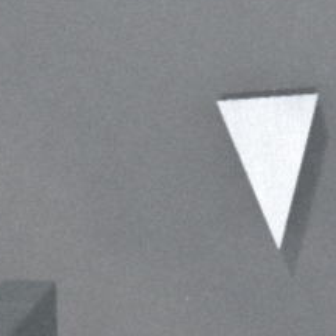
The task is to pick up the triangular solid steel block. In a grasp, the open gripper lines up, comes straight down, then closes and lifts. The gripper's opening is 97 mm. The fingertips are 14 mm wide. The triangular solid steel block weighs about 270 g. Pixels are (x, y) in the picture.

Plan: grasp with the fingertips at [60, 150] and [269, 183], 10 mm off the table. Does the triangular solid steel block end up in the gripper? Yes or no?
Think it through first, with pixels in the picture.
Way in: a finger hits the triangular solid steel block at [267, 208].
Answer: No
